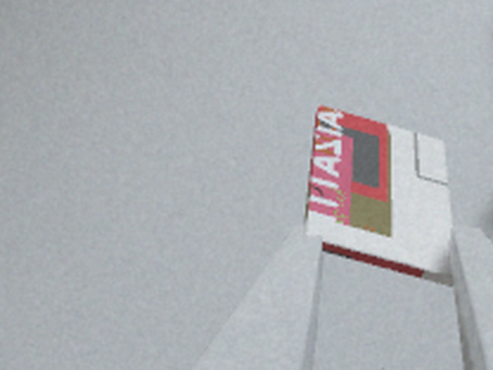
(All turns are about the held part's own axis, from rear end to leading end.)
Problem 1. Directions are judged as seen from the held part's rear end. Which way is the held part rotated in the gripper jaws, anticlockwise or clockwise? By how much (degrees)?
Clockwise, 17.8°
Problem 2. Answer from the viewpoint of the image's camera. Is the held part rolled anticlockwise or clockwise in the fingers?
Clockwise
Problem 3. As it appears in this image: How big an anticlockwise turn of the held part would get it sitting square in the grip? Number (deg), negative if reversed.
17.8
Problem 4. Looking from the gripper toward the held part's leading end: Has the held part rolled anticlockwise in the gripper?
No
